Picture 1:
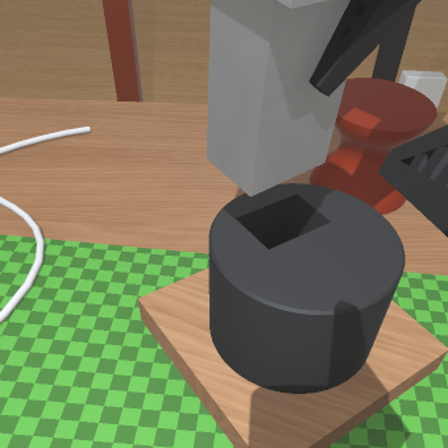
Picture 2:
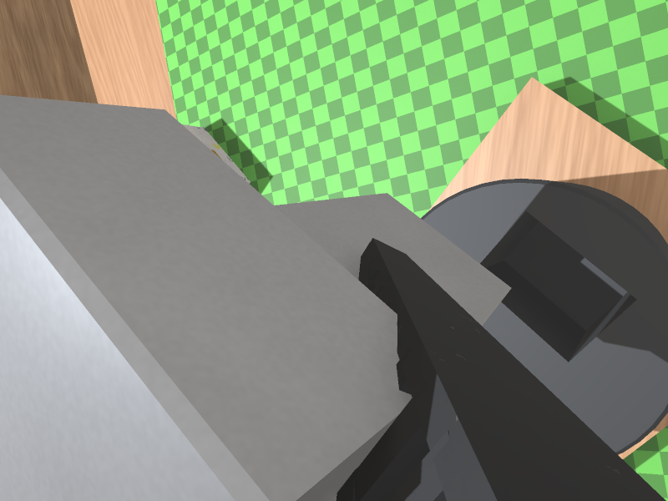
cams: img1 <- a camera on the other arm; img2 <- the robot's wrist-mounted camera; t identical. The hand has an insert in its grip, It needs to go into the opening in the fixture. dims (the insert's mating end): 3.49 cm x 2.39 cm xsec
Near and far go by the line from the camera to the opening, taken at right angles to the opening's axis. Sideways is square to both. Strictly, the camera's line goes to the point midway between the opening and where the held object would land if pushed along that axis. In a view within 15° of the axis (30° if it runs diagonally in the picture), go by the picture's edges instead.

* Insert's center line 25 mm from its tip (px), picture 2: (362, 302)
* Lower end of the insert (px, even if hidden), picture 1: (266, 163)
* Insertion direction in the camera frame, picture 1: [-0.07, 0.65, 0.76]
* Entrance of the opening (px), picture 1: (283, 220)
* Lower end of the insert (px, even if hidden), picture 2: (420, 277)
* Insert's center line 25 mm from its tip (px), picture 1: (276, 95)
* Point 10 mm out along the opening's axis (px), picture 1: (286, 201)
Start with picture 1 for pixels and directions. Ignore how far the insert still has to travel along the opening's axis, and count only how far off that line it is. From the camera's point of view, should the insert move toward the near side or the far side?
Toward the far side.
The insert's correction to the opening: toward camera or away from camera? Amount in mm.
Away from camera, 20 mm.
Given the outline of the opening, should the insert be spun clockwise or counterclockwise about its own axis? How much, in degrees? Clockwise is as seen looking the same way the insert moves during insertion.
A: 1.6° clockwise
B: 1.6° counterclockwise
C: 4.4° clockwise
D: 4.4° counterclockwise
C
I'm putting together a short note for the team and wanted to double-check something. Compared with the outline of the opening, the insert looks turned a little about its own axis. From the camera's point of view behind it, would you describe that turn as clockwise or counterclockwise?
Counterclockwise
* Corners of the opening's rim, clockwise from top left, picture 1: (235, 218), (297, 194), (331, 221), (268, 249)
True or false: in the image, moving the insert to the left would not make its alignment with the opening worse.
False
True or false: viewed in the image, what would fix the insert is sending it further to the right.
True
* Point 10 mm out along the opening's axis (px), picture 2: (539, 291)
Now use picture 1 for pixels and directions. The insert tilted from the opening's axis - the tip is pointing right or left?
Left
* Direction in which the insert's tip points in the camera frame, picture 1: [-0.11, 0.60, 0.79]
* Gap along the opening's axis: 39 mm
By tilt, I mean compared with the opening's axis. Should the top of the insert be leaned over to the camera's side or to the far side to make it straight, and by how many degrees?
To the far side, 3.4 degrees.
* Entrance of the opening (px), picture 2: (547, 285)
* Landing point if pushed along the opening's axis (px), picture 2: (472, 259)
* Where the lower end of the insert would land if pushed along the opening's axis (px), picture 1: (258, 246)
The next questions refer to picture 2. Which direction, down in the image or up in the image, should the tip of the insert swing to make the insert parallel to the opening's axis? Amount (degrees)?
1.1° down
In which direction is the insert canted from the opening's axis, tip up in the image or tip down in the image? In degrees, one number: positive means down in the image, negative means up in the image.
-1.1
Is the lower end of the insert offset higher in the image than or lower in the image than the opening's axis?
Higher
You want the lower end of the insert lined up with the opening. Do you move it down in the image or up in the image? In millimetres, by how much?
16 mm down
